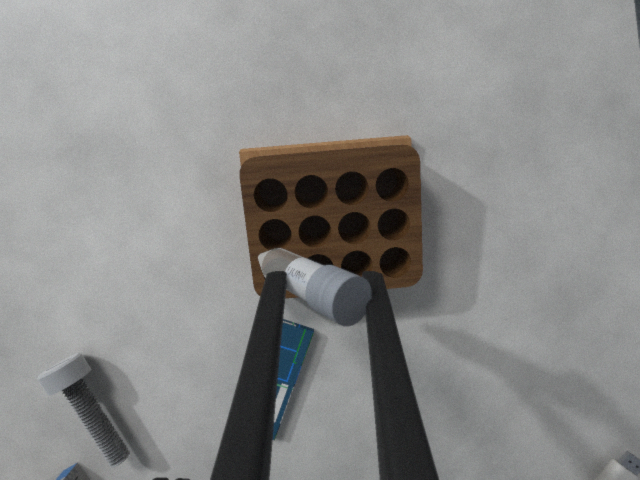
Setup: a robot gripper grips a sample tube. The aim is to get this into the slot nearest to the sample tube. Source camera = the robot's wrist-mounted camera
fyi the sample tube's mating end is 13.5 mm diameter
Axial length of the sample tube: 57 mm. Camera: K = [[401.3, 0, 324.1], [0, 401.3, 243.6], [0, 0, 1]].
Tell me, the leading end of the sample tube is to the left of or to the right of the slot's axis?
Left
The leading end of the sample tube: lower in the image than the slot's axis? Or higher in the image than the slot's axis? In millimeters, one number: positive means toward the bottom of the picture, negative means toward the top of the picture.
3
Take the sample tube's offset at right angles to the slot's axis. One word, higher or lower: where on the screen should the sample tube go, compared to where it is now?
higher
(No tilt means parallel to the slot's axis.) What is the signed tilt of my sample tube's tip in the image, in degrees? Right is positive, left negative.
-35°
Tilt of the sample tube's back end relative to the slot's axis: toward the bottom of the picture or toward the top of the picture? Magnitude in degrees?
2 degrees down
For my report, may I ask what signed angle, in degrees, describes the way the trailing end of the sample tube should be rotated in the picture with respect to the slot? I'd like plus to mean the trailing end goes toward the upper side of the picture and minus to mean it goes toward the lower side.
+2°
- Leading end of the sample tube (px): [261, 257]
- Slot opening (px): [275, 235]
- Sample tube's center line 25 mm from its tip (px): [295, 273]
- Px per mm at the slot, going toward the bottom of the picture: 2.0
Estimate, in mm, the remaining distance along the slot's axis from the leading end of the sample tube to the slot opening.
Can't tell exactly when looking along the axis: roughly 21 to 42 mm. A side view would settle it.
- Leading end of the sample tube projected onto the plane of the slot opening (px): [268, 240]
